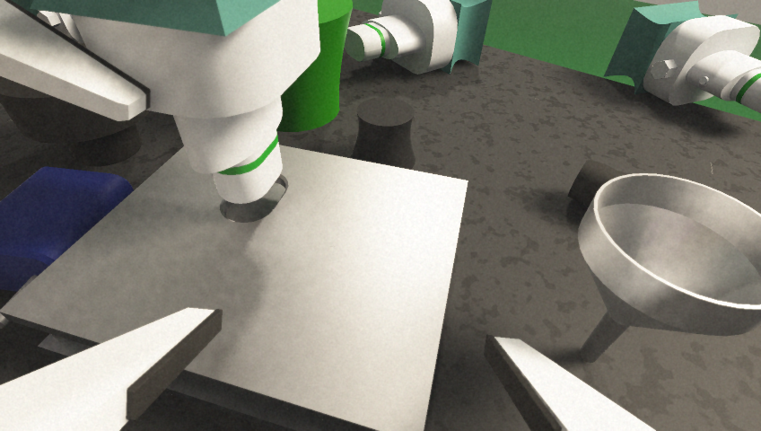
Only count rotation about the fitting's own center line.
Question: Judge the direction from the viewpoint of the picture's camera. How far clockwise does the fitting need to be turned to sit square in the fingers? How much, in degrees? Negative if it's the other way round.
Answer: 4.4
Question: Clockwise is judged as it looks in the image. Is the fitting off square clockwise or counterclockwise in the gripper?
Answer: counterclockwise
